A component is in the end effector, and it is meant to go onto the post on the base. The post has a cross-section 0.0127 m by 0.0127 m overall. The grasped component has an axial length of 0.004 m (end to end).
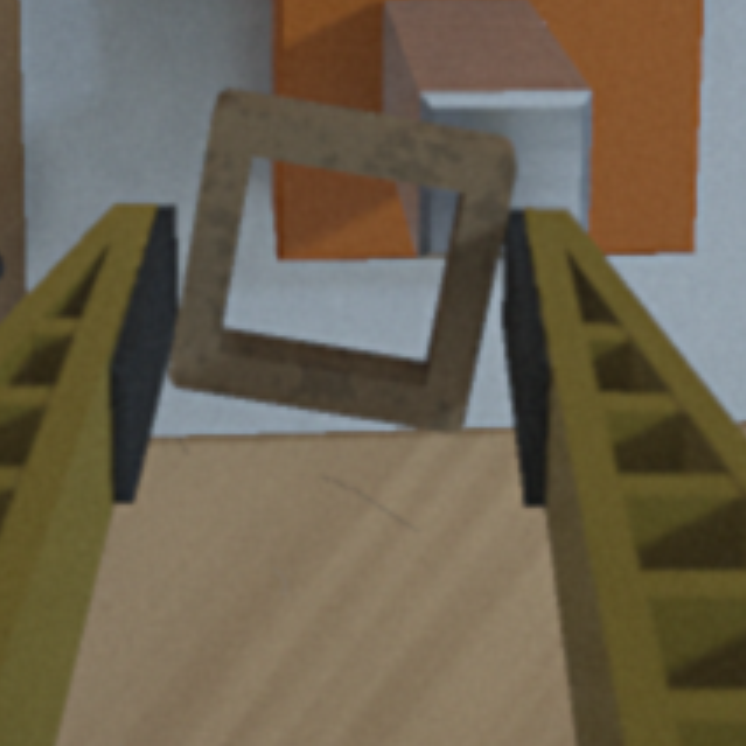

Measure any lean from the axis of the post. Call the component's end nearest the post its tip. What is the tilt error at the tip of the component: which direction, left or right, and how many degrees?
Right, 5°
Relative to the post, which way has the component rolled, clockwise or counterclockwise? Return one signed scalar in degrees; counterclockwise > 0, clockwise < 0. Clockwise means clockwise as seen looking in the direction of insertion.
-10
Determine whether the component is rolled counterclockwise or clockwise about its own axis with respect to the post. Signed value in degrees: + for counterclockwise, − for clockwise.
-10
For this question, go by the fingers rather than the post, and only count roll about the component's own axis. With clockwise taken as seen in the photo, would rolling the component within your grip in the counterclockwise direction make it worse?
No
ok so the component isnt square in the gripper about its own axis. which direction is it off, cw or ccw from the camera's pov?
cw
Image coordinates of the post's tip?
[506, 179]
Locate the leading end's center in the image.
[342, 249]
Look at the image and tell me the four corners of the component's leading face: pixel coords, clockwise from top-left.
[218, 84], [516, 135], [460, 407], [172, 359]
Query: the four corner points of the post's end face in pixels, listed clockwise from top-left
[432, 107], [582, 105], [578, 249], [430, 252]
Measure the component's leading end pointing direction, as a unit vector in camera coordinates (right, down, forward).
[0.00, -0.24, 0.97]
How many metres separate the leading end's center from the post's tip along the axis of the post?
0.0081 m
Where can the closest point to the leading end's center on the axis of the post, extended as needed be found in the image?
[522, 213]
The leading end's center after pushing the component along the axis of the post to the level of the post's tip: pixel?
[335, 213]
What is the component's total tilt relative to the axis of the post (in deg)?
6
